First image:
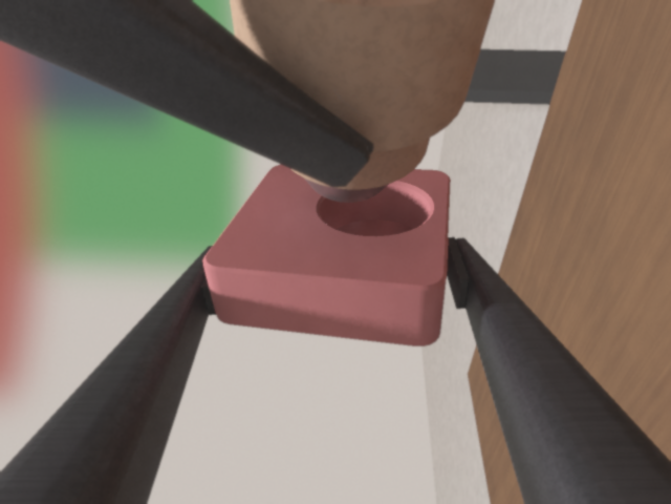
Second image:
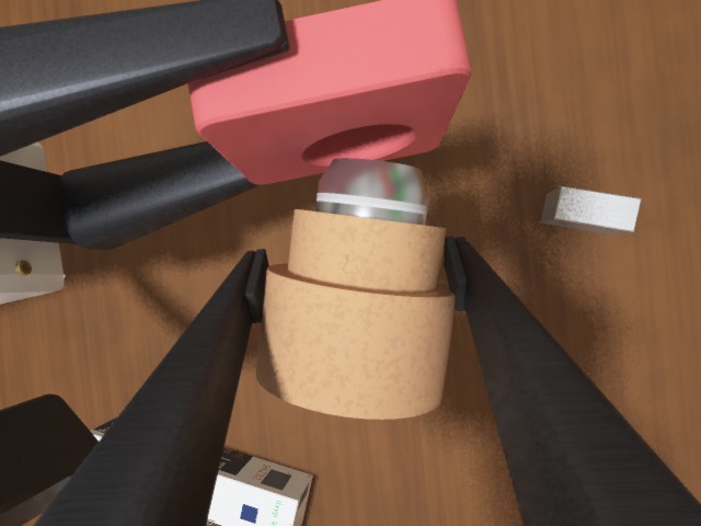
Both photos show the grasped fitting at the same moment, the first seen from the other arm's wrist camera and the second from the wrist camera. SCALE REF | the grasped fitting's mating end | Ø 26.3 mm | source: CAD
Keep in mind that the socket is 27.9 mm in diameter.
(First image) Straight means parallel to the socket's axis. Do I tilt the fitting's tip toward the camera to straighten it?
Yes.

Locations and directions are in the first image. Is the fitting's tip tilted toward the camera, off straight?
No.

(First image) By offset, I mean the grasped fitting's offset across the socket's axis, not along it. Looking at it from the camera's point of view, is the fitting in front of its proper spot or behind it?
behind

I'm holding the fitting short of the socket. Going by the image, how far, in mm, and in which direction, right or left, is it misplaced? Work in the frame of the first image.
7 mm, left

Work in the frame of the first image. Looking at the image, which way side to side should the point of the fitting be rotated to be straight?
Right
